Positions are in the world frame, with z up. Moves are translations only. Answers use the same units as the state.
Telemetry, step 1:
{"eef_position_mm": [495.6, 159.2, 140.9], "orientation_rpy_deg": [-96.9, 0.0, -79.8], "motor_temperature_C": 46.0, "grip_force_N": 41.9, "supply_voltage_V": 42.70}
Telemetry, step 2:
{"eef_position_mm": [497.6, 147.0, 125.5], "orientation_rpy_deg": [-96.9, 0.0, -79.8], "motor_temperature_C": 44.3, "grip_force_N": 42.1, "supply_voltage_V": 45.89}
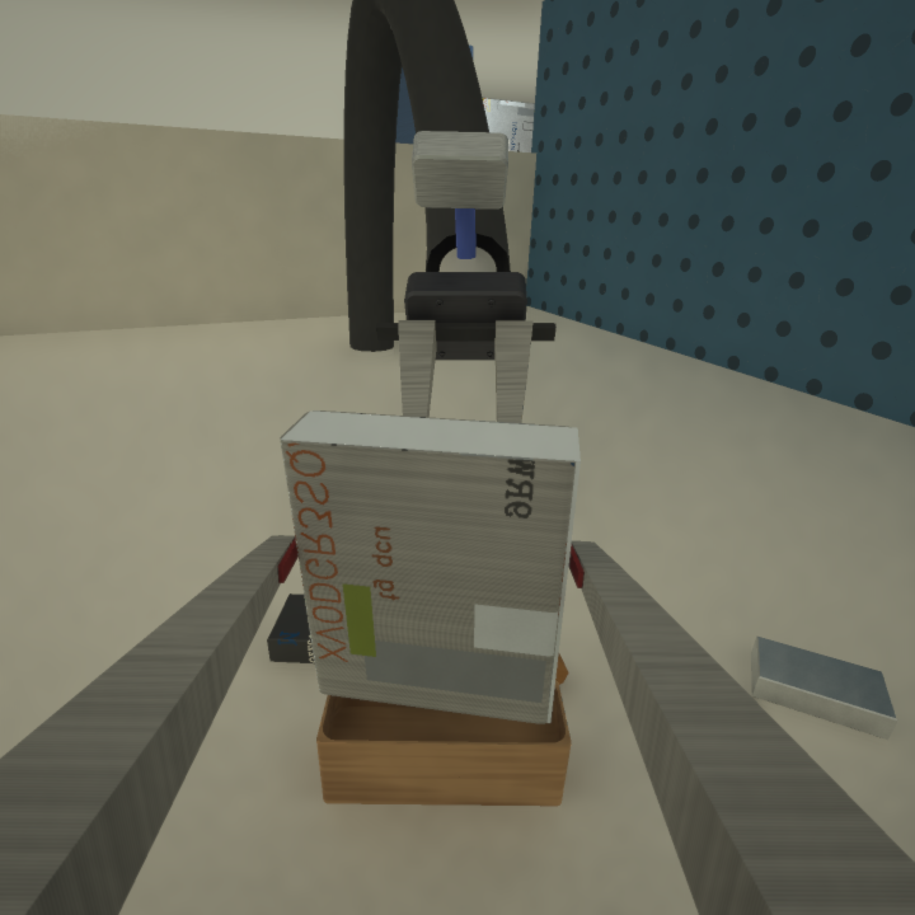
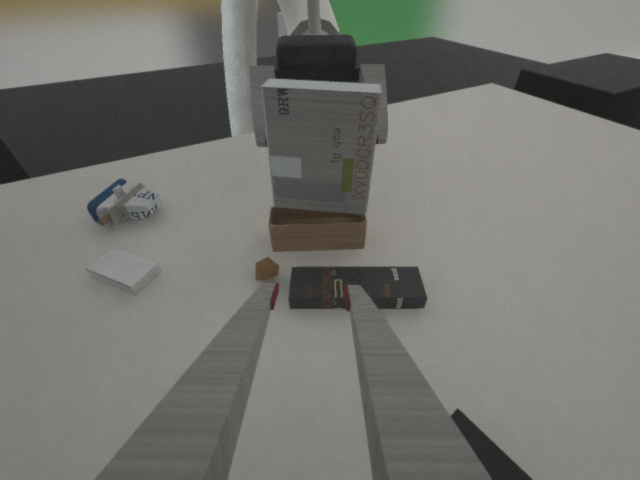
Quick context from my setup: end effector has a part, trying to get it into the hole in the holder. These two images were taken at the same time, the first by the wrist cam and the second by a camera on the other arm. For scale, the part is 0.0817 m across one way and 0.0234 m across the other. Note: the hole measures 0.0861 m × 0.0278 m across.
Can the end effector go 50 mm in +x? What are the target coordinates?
[547.6, 147.0, 125.5]
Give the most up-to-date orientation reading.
[-96.9, 0.0, -79.8]
